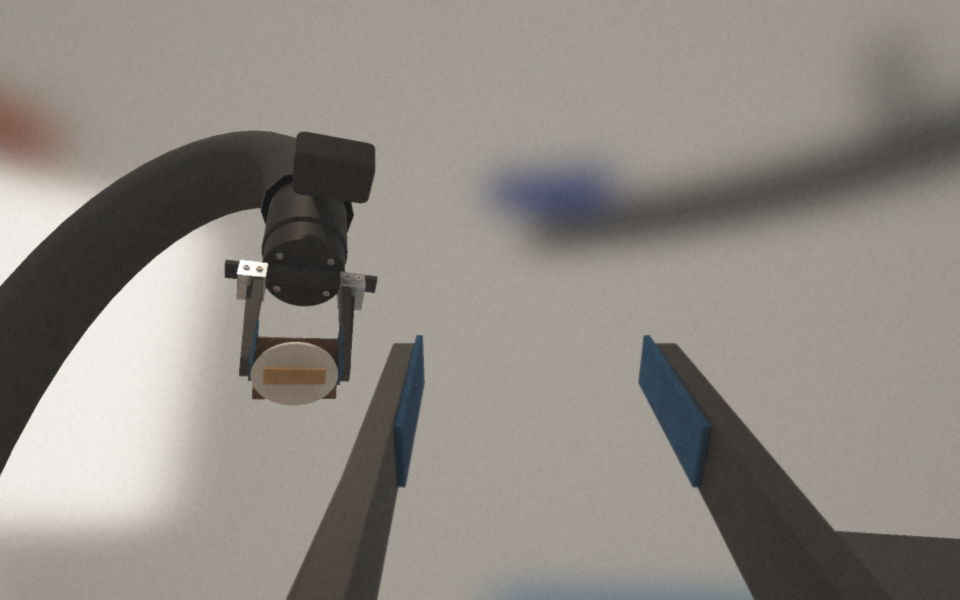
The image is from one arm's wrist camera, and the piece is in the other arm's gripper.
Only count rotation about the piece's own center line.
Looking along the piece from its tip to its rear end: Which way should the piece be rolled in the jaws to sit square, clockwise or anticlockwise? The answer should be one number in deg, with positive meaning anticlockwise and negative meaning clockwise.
-3
